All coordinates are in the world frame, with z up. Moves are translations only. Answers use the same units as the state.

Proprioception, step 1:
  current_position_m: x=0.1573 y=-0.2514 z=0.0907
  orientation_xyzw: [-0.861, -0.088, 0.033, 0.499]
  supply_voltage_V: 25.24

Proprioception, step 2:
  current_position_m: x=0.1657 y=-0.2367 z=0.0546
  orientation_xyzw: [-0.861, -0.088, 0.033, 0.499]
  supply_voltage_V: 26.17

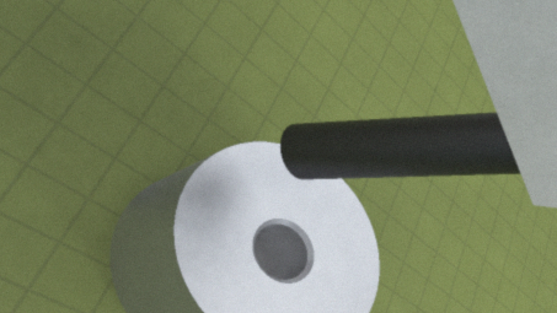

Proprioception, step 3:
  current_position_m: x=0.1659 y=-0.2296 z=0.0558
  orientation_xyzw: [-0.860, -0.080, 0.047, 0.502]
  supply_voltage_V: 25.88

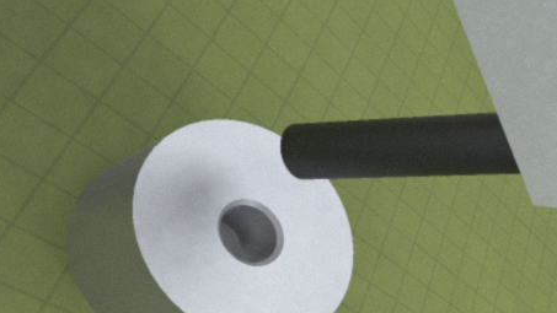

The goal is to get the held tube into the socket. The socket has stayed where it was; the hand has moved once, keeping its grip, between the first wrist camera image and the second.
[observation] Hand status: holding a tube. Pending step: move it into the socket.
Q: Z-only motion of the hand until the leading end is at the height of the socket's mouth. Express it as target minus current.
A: x=0.0000 y=0.0000 z=-0.0171
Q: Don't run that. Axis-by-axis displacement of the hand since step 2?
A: x=0.0002 y=0.0071 z=0.0012
